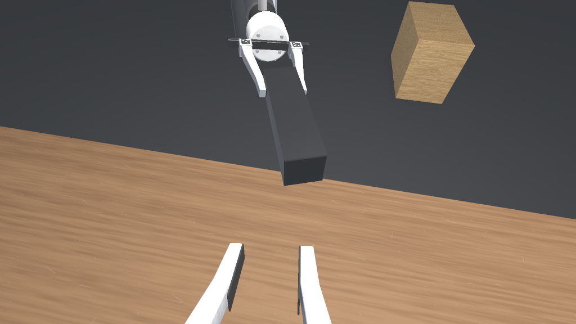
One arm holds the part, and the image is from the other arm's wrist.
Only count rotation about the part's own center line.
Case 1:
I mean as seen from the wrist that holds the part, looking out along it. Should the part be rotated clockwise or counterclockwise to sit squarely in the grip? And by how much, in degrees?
8° counterclockwise
